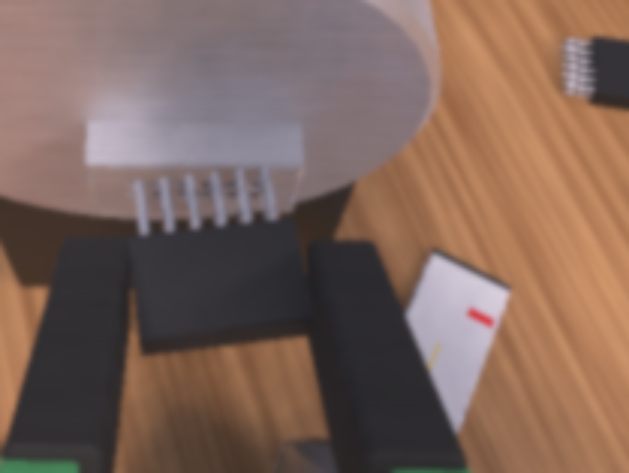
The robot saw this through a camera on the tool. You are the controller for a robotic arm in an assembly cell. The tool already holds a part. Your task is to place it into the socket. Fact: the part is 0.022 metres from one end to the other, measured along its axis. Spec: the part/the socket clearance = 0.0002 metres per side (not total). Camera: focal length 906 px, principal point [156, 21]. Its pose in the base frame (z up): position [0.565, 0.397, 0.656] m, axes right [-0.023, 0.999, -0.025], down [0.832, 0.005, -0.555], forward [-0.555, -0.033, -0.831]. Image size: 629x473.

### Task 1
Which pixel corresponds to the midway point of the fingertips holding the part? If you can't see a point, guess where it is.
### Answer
[217, 284]

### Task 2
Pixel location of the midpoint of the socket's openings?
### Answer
[193, 190]

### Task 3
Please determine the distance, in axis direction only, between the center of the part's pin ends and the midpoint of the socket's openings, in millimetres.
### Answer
1.4

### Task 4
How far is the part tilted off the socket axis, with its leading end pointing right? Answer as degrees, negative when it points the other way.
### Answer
-7.7

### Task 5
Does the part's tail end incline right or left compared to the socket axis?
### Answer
right

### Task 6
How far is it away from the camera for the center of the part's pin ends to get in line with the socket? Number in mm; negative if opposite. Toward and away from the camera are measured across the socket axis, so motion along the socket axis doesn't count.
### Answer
6.7

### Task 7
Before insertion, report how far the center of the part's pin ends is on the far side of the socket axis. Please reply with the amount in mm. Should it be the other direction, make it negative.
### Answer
-6.7

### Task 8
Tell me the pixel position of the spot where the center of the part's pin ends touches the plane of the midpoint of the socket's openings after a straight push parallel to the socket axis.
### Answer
[201, 171]

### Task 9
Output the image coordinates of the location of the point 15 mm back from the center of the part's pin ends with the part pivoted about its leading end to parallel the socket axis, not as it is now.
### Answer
[202, 286]

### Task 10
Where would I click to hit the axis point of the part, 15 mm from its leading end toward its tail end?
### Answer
[217, 285]

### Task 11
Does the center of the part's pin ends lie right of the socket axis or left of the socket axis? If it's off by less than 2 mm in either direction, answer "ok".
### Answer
ok

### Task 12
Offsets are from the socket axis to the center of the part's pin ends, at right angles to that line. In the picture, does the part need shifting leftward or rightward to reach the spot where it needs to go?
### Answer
It needs shifting leftward.

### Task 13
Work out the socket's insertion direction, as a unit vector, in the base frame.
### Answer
[-1.00, 0.00, 0.00]

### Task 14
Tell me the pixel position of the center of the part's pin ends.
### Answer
[201, 180]

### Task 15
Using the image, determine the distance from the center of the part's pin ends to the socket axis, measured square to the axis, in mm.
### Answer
6.8
